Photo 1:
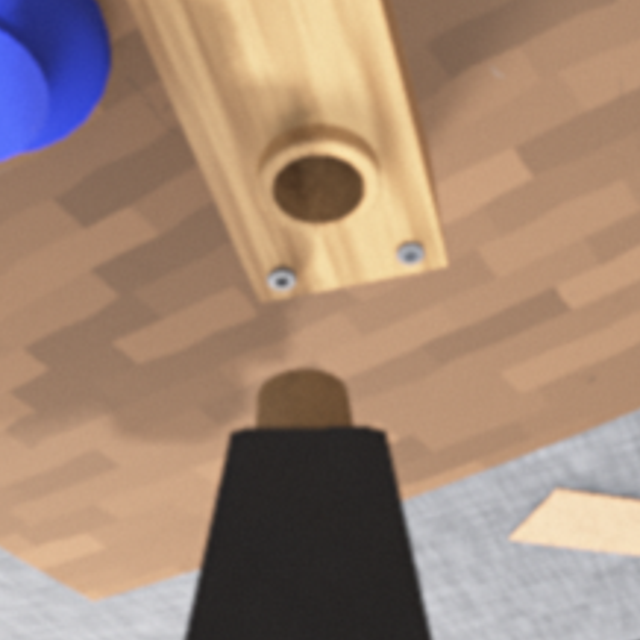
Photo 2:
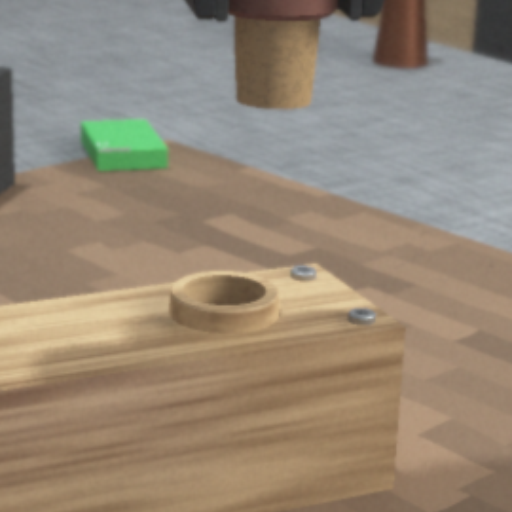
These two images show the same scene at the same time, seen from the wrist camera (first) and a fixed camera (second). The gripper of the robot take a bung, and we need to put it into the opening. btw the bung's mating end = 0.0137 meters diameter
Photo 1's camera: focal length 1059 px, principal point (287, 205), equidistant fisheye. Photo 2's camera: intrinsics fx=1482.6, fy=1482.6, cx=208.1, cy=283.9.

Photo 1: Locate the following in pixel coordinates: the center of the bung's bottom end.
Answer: (302, 396)
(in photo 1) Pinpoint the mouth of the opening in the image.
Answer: (318, 190)
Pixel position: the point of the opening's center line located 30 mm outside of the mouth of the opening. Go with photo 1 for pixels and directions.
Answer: (324, 341)
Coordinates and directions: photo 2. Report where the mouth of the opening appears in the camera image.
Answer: (224, 289)
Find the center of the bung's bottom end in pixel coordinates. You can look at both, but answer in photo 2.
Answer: (273, 101)
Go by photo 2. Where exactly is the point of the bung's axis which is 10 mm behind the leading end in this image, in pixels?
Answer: (276, 39)
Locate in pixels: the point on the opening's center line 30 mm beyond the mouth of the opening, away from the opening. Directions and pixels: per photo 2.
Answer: (229, 120)
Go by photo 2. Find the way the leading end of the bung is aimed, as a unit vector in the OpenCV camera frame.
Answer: [-0.03, 0.94, 0.33]
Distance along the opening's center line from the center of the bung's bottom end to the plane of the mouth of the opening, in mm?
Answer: 34 mm
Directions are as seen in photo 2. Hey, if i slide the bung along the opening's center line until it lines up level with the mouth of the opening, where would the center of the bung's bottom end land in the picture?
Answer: (266, 294)
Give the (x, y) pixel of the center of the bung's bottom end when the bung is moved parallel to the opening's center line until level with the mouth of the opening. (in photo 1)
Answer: (299, 222)
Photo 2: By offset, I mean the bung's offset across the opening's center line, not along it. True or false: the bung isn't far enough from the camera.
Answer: True
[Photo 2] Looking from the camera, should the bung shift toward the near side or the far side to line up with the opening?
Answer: Far side
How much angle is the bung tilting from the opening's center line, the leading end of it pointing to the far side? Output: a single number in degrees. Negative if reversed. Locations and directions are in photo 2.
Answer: -2
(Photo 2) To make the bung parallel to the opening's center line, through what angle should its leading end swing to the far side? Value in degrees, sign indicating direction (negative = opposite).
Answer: 2
